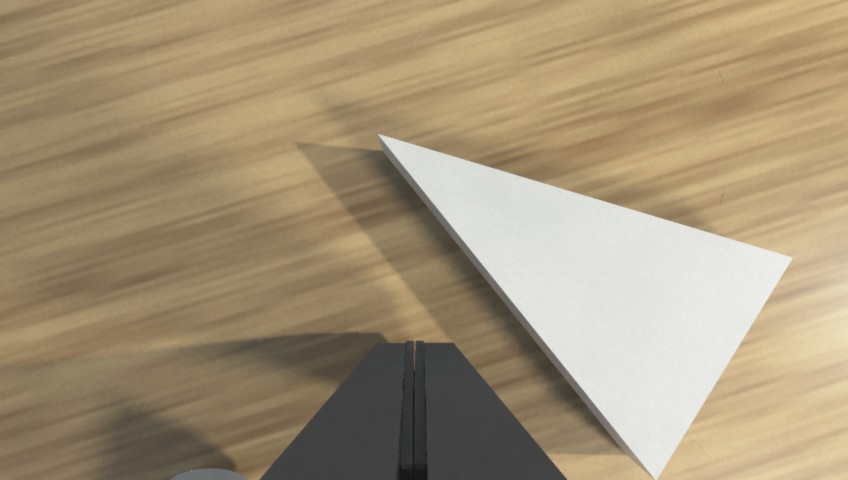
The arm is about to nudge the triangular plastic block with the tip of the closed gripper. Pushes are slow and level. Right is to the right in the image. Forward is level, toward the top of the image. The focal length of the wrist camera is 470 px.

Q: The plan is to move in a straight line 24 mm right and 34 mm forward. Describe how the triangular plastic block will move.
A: It slides, and turns clockwise by about 35° (seen from above).

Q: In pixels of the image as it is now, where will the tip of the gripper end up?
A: [523, 221]

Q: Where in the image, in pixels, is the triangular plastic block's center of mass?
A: [595, 286]

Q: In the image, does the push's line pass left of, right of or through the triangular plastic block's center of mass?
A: Left of it
